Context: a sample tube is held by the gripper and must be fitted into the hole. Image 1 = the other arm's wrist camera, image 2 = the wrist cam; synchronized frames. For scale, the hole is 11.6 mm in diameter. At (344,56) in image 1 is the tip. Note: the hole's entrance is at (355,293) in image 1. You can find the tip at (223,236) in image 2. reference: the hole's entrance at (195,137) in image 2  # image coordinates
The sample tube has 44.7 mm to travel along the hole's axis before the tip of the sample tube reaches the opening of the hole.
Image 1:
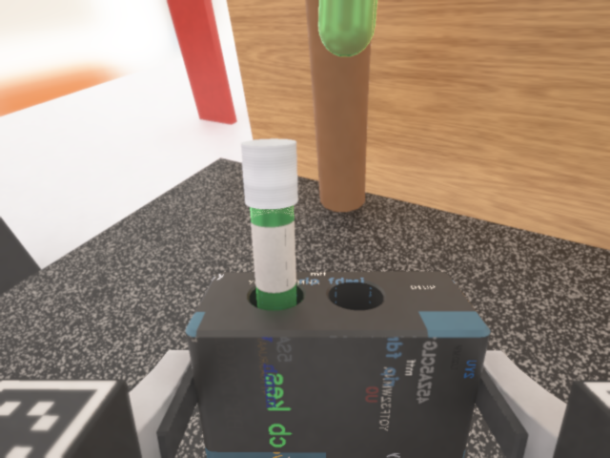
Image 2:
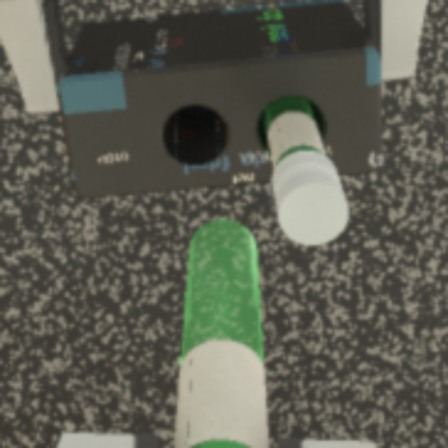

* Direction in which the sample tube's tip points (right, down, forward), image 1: [-0.02, 0.93, 0.37]
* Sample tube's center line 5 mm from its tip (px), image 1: (347,18)
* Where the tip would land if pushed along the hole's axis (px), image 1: (339,307)
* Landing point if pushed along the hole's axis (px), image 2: (214,107)
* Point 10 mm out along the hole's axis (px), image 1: (357,250)
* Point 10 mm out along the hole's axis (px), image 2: (195,161)
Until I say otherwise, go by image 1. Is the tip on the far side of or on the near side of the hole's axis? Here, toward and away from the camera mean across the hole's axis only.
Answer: Near side
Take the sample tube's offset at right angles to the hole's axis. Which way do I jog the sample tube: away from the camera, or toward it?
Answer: away
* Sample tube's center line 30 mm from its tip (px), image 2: (222,390)
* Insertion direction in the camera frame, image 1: [0.02, 0.93, 0.36]
